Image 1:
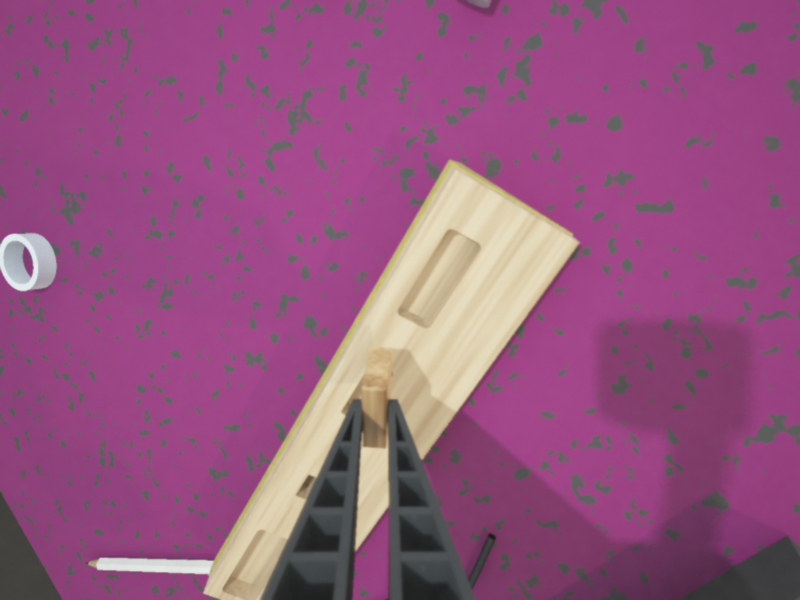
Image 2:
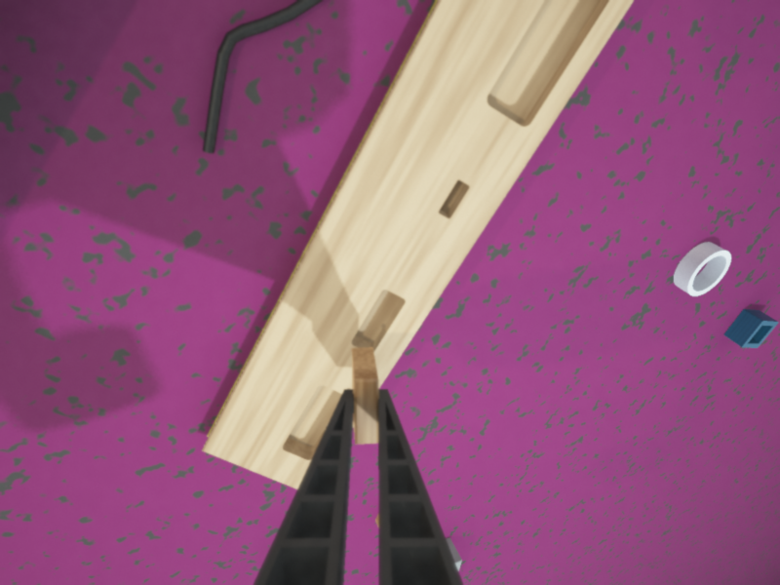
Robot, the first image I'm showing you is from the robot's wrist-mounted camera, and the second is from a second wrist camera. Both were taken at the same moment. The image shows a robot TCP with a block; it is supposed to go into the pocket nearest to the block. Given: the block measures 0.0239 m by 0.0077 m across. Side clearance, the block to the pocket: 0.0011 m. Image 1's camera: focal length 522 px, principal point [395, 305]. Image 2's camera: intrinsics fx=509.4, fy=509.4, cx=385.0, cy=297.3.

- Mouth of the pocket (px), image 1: [366, 393]
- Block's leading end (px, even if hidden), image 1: [380, 375]
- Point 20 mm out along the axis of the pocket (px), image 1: [364, 424]
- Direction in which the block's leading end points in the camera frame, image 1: [0.06, -0.46, 0.89]
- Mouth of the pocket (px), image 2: [377, 322]
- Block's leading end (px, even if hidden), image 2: [362, 376]
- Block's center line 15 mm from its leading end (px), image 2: [364, 398]
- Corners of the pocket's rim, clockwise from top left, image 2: [383, 288], [407, 300], [372, 354], [349, 343]
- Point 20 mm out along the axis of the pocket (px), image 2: [378, 348]
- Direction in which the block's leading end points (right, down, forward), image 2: [-0.10, -0.34, 0.94]
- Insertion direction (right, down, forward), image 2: [-0.02, -0.40, 0.92]
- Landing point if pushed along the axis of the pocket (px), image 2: [363, 358]
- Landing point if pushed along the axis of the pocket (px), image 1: [381, 357]

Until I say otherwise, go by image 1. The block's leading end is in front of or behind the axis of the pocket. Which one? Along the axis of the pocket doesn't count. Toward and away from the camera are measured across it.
In front

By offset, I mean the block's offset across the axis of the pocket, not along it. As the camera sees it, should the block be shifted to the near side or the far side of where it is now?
the far side

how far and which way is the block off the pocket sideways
4.9 mm right

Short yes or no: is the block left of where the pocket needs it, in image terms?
No

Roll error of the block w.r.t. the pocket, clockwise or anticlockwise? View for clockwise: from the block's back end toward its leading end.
Anticlockwise

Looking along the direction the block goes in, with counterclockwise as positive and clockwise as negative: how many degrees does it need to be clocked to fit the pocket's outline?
-28.6°

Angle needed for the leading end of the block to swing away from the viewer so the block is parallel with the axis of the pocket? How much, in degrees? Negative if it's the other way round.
3.9

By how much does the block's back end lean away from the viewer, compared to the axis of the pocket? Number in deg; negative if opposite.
3.9

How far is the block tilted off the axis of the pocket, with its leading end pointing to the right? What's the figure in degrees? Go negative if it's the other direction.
4.3

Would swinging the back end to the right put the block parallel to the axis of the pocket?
Yes

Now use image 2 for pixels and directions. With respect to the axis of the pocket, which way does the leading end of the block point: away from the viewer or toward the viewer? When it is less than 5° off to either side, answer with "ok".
ok

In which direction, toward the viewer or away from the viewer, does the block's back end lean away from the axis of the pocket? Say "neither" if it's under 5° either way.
neither

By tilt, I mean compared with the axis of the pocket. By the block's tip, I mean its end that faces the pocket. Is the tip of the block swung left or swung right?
It's swung left.
